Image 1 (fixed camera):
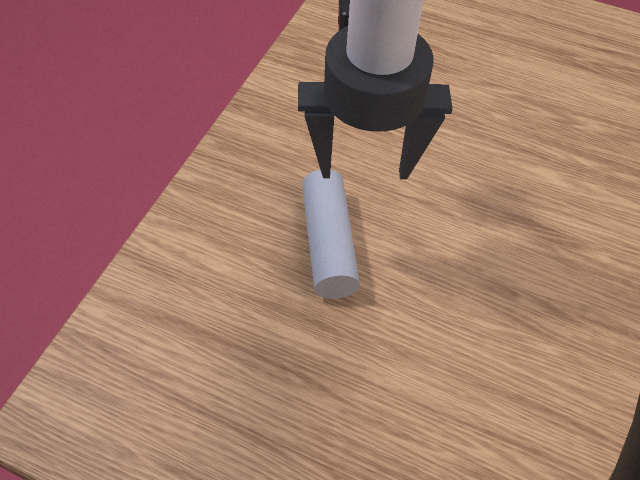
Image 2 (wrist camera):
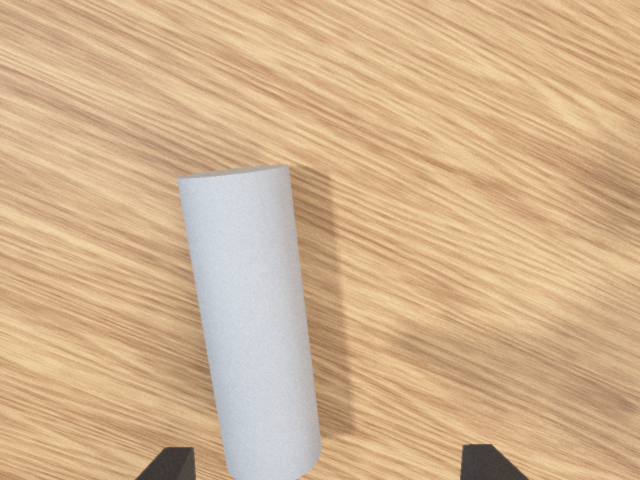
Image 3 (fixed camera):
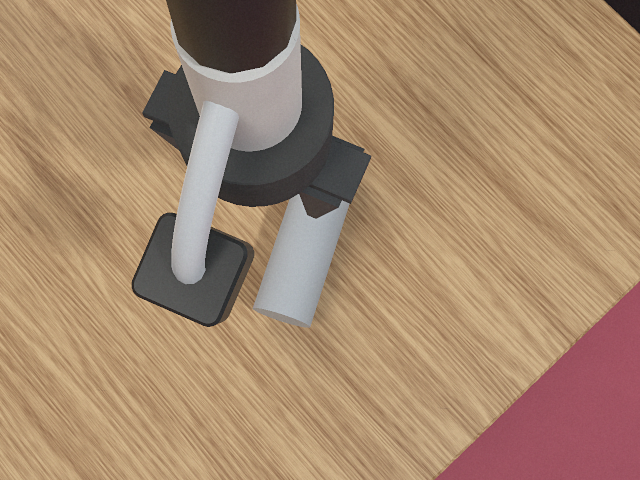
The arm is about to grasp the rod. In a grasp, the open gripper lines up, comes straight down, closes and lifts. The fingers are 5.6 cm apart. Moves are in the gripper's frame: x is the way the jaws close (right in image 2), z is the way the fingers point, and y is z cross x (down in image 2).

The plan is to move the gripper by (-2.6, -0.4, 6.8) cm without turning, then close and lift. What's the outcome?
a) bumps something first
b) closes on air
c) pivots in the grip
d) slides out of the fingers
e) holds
d
